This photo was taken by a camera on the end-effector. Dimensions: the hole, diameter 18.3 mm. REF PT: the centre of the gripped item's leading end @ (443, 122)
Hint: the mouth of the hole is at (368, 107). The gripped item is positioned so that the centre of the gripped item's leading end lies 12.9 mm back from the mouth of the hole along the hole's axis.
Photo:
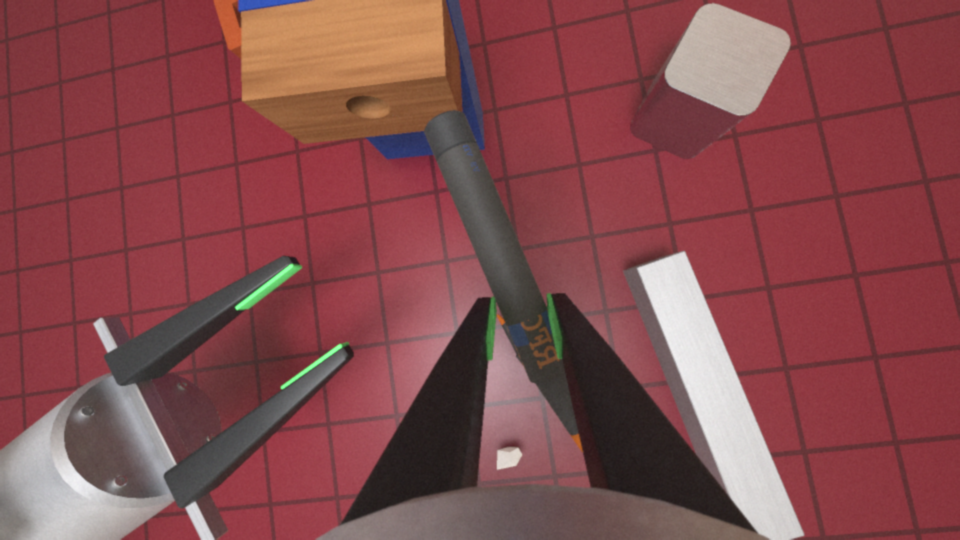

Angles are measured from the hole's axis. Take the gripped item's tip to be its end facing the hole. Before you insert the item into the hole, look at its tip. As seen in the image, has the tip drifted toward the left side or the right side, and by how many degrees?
The left side, 20 degrees
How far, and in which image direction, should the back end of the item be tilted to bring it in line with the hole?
20° to the left
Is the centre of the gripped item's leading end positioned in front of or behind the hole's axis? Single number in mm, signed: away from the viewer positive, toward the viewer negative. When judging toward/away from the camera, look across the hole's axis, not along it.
-15.3
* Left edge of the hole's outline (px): (346, 106)
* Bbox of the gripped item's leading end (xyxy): [425, 110, 461, 133]
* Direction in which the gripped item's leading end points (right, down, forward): [-0.39, -0.92, 0.02]
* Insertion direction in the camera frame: [-0.05, -1.00, 0.07]
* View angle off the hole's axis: 62°
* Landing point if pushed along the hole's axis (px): (442, 91)
